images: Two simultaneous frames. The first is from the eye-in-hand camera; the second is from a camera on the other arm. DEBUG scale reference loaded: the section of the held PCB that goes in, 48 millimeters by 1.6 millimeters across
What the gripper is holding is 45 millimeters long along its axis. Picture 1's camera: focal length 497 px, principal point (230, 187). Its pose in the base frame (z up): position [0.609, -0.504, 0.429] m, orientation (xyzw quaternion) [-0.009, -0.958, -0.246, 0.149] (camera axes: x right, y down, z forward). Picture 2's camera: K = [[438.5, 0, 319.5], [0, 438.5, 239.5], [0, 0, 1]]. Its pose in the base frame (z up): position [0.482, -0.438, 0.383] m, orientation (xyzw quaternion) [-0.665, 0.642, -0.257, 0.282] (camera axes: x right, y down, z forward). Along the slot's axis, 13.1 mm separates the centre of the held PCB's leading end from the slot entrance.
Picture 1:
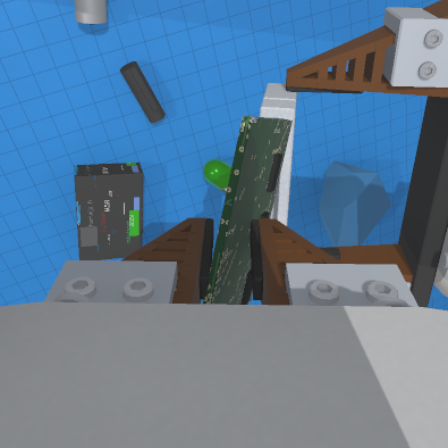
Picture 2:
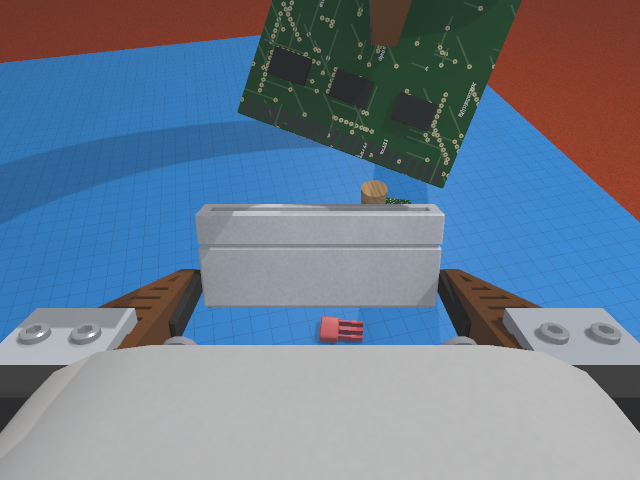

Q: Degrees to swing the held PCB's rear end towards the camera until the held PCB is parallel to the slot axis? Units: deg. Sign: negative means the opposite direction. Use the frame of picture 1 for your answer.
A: -19

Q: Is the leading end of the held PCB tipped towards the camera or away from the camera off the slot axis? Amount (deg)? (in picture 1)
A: away, 19°

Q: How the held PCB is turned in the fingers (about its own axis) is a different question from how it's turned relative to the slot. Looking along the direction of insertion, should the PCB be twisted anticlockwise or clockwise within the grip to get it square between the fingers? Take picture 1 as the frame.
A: anticlockwise

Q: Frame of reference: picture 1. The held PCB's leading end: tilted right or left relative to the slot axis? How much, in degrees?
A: right, 9°

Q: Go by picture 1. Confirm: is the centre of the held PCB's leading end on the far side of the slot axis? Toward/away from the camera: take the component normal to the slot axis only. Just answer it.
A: no

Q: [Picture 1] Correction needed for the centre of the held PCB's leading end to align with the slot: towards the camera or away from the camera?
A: away

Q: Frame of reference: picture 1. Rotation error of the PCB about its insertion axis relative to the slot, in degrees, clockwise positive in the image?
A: +7

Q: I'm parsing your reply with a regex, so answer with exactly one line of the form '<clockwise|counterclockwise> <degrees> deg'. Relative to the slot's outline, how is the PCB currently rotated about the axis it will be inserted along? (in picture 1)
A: clockwise 7 deg

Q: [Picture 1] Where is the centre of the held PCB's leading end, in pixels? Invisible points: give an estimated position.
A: (268, 212)

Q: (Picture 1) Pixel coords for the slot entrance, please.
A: (272, 201)

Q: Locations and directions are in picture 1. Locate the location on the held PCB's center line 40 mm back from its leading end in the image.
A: (225, 249)

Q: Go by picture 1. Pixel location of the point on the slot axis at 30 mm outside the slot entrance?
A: (262, 265)

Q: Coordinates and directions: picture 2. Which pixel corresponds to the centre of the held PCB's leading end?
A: (339, 150)

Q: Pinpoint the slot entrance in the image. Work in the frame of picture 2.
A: (319, 208)

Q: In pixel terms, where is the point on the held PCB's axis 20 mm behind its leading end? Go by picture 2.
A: (372, 59)

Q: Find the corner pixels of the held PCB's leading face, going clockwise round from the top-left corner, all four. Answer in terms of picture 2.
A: (238, 113), (440, 188), (439, 187), (240, 114)

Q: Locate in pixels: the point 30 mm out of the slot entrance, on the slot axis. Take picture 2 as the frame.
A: (319, 68)

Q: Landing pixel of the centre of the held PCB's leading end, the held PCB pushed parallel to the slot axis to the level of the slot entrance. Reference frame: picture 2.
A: (338, 208)

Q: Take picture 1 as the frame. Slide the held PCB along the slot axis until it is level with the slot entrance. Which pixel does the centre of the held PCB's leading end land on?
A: (272, 188)

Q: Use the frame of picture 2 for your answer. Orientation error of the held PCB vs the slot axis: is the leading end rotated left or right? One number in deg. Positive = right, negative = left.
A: -20

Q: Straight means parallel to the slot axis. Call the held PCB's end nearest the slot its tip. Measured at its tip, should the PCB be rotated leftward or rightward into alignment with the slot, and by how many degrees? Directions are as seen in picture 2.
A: Rightward, 20°
